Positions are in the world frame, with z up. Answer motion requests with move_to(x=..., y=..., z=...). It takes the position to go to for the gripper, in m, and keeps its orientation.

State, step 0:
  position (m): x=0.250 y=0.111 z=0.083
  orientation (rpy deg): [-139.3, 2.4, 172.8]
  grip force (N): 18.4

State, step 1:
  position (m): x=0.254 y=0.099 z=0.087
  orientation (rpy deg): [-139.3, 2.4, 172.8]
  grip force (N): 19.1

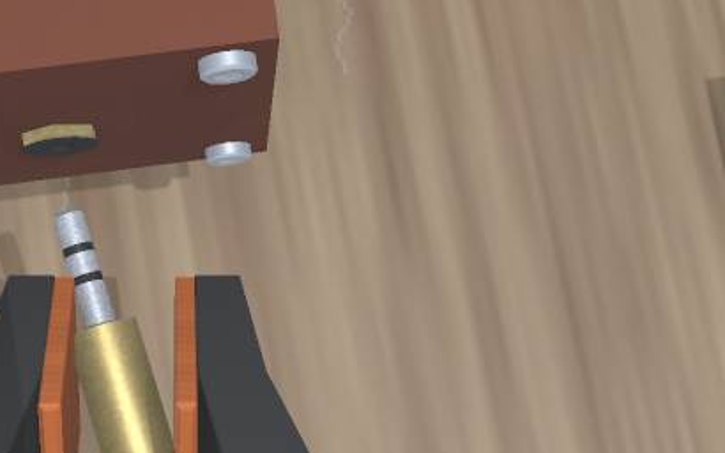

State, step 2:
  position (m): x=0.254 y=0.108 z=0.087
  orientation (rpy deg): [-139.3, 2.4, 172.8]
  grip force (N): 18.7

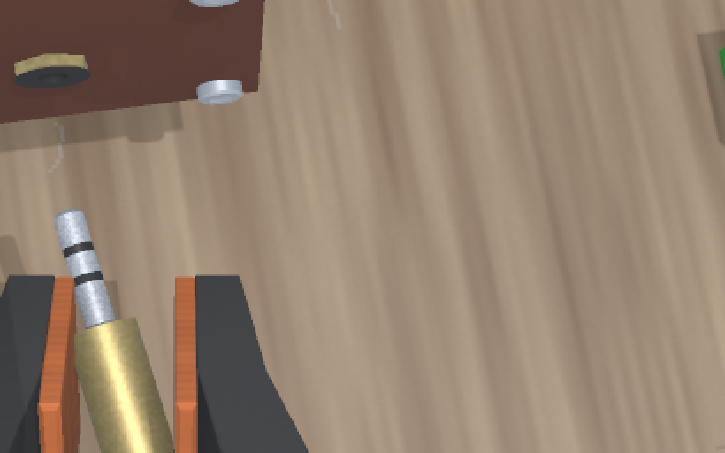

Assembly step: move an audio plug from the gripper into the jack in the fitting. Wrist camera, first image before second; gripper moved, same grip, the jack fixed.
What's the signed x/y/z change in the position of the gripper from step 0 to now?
x=0.004 y=-0.003 z=0.004
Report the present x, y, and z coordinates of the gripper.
x=0.254 y=0.108 z=0.087
